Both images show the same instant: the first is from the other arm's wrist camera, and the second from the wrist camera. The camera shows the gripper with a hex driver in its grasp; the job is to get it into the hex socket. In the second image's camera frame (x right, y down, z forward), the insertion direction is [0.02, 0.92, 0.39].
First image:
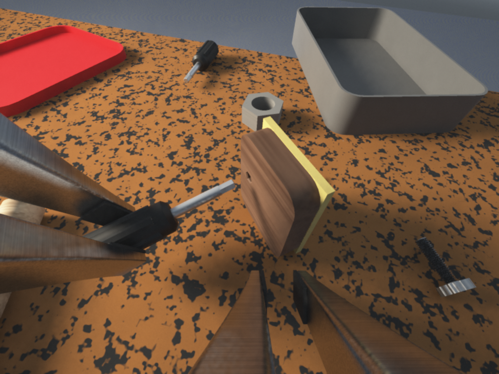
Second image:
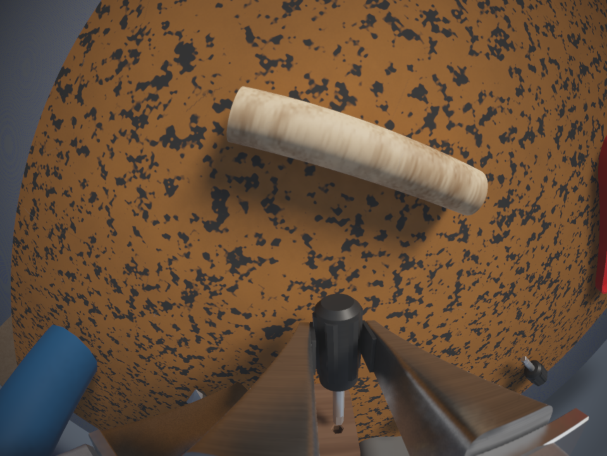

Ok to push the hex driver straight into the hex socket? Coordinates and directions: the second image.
Not yet. Swing the hex driver's back end 4° to the right and 6° nearer to the camera, pivoting on its tip. Then guide it straight in.

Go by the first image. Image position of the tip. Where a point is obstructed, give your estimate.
(233, 183)

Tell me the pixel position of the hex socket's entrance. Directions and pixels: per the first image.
(248, 177)

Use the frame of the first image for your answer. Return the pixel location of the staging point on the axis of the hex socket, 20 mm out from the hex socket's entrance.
(220, 187)

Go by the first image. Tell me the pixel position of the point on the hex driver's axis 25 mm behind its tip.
(198, 201)

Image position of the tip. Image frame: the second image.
(338, 421)

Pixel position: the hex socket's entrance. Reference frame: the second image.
(337, 428)

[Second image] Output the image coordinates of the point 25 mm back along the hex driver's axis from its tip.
(338, 399)

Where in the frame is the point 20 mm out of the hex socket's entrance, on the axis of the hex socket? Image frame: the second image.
(339, 415)

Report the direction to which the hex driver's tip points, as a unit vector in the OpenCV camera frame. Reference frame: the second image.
[0.08, 0.96, 0.28]

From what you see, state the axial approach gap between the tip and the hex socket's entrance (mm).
10.9

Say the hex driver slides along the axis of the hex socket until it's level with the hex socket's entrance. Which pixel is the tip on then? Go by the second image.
(337, 428)

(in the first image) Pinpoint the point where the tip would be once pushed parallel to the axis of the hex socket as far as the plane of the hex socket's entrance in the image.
(248, 177)
